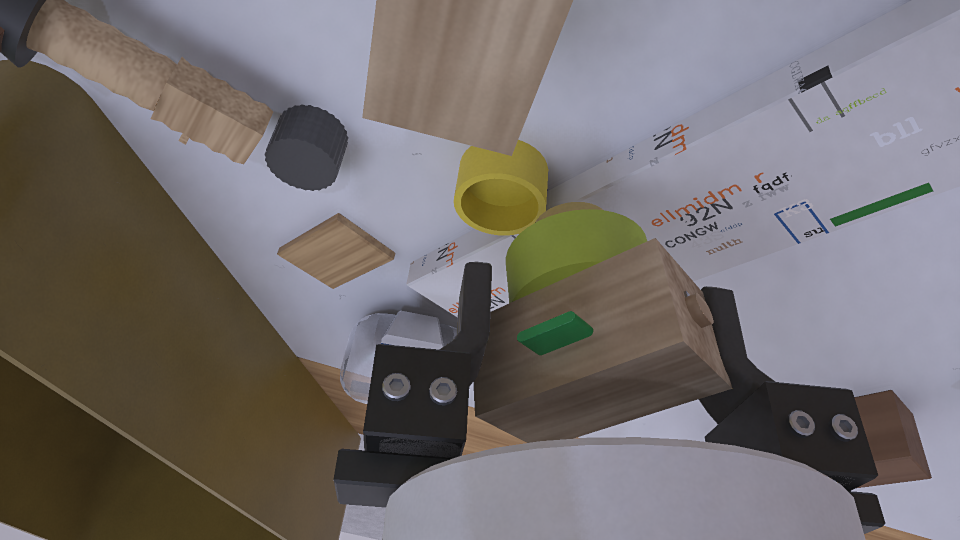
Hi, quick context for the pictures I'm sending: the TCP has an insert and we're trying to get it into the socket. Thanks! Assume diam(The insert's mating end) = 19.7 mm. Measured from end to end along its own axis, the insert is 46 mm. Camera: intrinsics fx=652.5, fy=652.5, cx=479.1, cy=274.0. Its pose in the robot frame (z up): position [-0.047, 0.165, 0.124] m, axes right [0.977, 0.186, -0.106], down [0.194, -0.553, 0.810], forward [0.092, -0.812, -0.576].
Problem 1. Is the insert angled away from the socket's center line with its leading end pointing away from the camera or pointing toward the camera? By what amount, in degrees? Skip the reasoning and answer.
1 degree away
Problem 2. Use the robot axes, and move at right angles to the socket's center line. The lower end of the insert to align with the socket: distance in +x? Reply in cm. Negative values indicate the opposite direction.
-1.7
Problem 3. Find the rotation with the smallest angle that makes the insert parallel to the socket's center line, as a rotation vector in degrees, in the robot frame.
[3, -9, 0]
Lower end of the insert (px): [571, 228]
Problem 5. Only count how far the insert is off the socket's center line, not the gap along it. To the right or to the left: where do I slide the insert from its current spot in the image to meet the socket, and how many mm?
To the left, 18 mm
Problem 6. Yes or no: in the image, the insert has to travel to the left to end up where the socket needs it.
Yes
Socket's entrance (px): [499, 206]
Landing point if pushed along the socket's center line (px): [571, 203]
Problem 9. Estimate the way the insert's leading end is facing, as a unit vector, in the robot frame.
[-0.15, -0.04, -0.99]
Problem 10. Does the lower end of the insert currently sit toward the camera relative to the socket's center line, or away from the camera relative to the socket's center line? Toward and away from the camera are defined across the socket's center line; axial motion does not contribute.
Toward
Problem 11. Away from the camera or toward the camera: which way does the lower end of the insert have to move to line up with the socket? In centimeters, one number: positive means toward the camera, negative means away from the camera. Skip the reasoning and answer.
-0.3
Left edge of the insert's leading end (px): [532, 229]
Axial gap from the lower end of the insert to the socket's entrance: 0.8 cm
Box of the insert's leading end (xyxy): [532, 201, 609, 251]
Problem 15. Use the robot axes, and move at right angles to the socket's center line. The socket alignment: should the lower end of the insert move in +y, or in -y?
-y
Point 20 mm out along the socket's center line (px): [492, 269]
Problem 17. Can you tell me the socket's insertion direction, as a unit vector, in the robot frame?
[0.00, 0.00, -1.00]
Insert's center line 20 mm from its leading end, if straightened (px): [568, 296]
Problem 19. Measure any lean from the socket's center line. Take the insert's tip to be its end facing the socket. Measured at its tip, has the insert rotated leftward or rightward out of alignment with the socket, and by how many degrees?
Leftward, 9°
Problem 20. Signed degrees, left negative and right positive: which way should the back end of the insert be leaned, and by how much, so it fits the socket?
-9°
